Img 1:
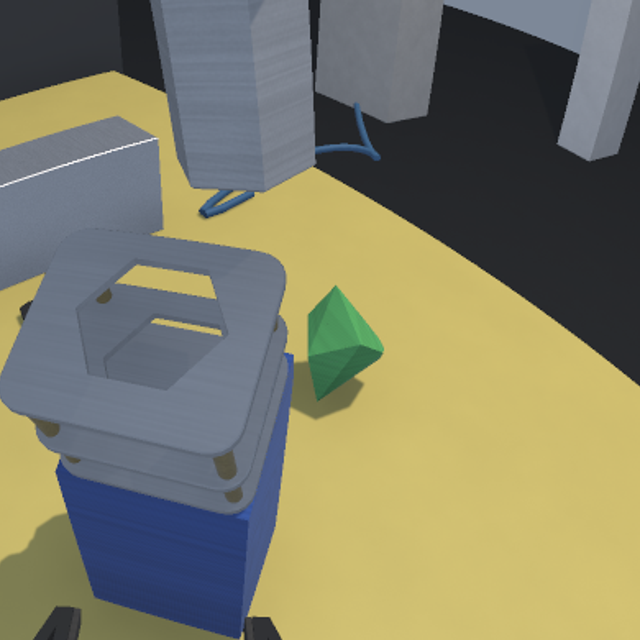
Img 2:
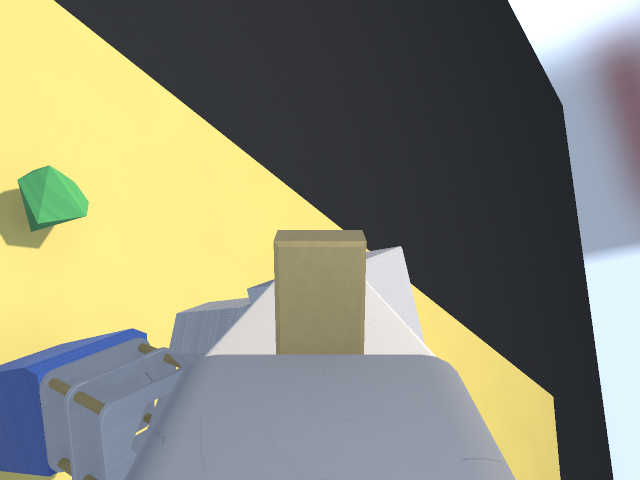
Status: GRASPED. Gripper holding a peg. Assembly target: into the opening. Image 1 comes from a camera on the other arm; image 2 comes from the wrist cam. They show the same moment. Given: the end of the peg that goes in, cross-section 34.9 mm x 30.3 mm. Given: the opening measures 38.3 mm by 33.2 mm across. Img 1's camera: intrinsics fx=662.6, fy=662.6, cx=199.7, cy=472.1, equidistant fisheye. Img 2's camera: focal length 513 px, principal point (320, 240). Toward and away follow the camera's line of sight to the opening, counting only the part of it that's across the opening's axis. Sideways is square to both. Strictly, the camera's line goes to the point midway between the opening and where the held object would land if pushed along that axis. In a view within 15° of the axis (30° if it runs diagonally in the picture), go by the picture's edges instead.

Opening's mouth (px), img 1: (149, 320)
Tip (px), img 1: (244, 163)
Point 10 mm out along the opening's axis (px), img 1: (140, 296)
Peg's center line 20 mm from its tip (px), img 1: (237, 88)
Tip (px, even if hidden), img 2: (199, 339)
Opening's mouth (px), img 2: (166, 427)
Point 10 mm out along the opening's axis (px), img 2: (180, 435)
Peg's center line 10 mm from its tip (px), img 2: (212, 339)
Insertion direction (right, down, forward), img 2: [-0.82, -0.13, 0.56]
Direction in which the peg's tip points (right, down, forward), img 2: [-0.73, 0.15, 0.67]
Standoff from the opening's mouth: 11 mm
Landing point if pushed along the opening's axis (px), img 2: (183, 333)
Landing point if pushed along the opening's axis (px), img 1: (248, 193)

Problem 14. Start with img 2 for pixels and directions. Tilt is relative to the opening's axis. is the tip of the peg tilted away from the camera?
yes

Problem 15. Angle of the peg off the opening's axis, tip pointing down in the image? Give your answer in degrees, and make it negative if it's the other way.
10

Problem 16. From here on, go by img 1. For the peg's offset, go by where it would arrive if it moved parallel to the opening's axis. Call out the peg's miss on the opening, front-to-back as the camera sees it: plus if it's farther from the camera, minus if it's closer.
+33 mm

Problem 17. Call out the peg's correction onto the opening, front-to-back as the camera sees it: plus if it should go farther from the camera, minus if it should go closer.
-33 mm

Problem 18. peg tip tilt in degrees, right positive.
-3

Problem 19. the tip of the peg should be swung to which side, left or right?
right
